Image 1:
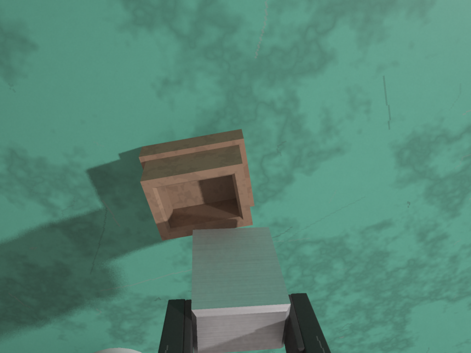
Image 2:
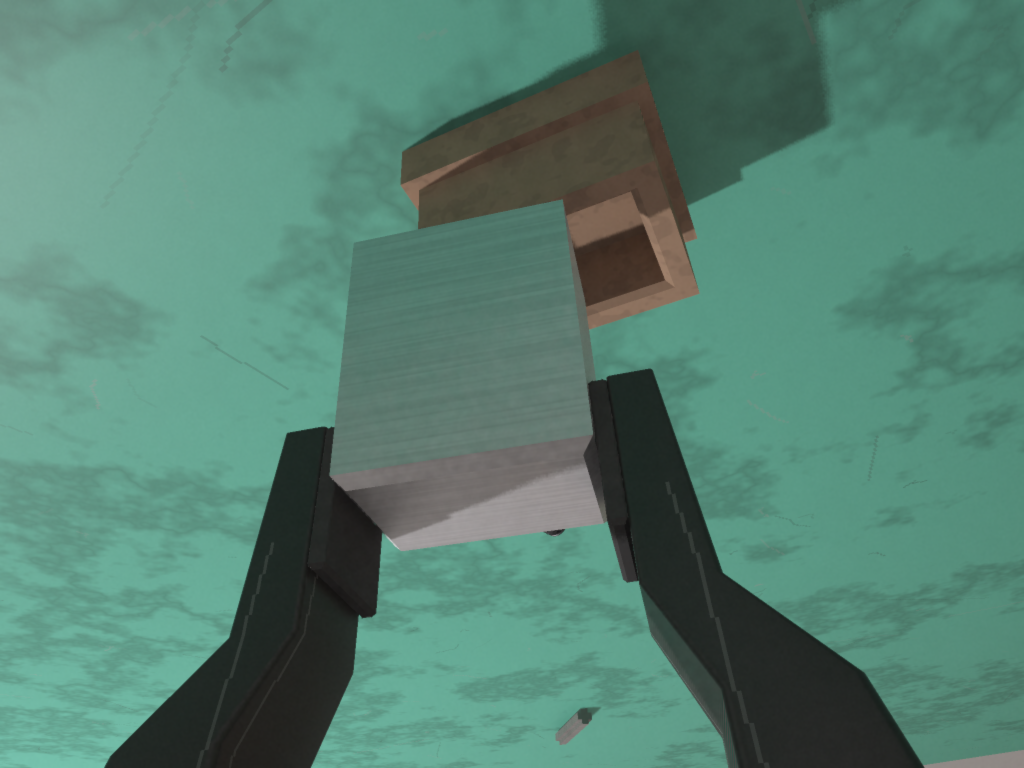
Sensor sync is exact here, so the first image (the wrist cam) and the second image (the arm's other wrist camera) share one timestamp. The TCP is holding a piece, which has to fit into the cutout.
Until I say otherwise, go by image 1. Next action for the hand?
Swing the piece's back end 2° away from the camera, pivoting on its leading end. Turn it 11° counterclockwise, as seen from its back end. Move the piece 0.0096 m left and 0.0125 m towards the camera. Then push it straight in.
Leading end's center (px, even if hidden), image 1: [230, 246]
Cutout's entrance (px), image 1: [199, 204]
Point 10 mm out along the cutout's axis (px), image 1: [199, 223]
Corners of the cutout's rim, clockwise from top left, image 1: [156, 189], [232, 176], [240, 218], [170, 230]
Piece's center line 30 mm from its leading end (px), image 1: [239, 323]
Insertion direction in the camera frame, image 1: [-0.08, -0.54, 0.84]
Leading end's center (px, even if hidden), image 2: [475, 266]
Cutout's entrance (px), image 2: [565, 273]
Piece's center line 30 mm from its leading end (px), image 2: [481, 480]
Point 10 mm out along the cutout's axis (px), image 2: [572, 326]
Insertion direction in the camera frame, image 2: [-0.06, -0.79, 0.61]
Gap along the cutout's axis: 0.0079 m
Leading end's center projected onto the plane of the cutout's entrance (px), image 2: [474, 224]
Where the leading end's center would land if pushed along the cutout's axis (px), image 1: [228, 230]

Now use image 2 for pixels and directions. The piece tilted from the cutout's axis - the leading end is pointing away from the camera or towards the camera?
Towards

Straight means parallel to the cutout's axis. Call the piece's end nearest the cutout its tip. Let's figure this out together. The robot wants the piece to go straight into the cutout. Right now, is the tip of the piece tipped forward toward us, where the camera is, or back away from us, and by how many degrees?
Forward toward us, 2 degrees.
